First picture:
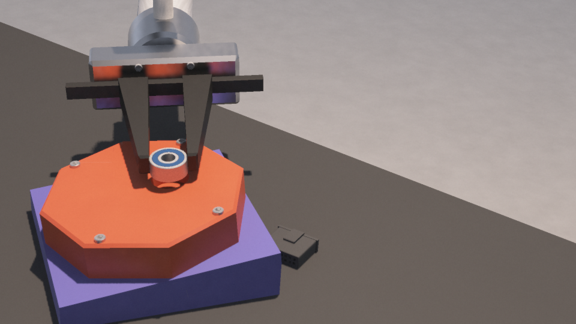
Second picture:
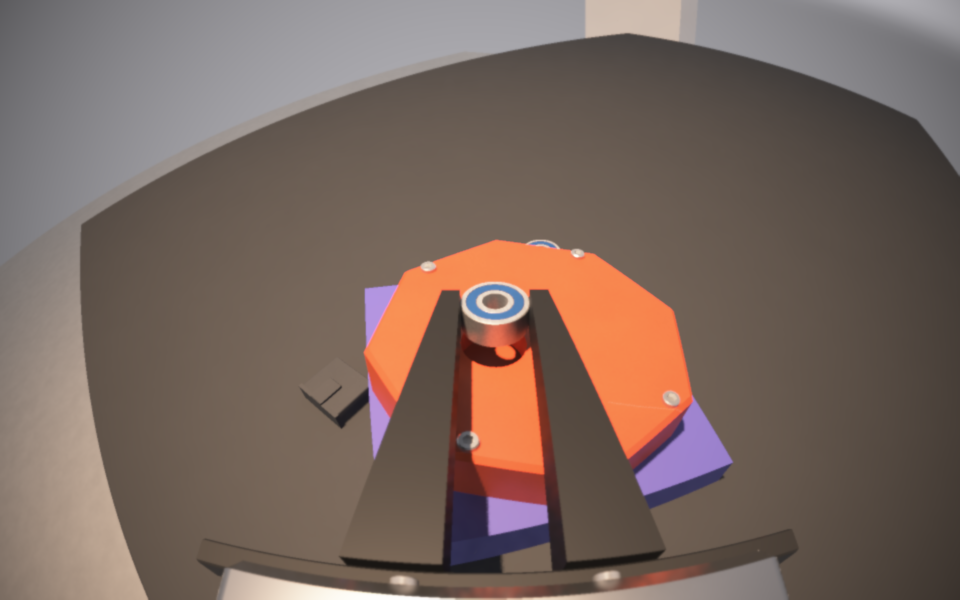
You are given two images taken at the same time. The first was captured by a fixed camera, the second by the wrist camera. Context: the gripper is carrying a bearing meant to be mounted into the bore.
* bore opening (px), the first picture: (170, 178)
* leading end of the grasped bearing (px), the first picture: (169, 171)
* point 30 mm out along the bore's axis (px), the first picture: (164, 134)
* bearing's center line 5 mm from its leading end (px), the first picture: (168, 164)
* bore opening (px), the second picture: (493, 342)
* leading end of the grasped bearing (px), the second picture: (494, 324)
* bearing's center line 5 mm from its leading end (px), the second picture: (494, 312)
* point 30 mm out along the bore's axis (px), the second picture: (500, 272)
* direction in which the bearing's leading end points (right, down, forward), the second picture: [0.01, 0.80, 0.60]
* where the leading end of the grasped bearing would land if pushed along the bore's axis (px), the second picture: (493, 337)
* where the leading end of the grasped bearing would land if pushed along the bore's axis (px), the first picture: (170, 180)
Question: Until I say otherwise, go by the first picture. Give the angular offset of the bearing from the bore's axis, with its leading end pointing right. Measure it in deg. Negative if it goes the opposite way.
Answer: -3
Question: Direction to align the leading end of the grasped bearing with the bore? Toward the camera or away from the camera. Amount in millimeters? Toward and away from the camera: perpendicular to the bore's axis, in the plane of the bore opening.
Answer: away, 3 mm
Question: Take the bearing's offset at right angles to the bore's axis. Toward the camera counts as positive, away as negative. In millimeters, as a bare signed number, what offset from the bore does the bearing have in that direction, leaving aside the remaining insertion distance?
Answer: 3
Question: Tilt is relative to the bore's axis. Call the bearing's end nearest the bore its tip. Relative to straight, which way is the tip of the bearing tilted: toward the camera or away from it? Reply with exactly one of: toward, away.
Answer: away
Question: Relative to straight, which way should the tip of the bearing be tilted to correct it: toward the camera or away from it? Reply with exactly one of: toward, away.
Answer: toward
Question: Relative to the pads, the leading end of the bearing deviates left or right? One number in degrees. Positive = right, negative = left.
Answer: 0
